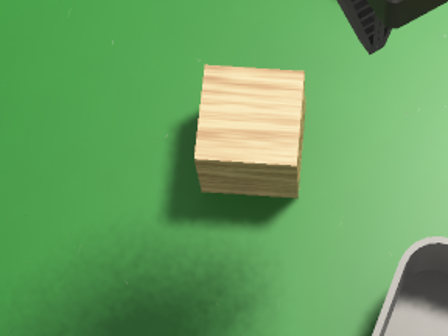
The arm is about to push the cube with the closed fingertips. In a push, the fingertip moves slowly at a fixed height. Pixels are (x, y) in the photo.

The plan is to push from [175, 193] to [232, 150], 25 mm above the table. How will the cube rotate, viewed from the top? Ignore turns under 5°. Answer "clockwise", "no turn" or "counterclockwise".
no turn
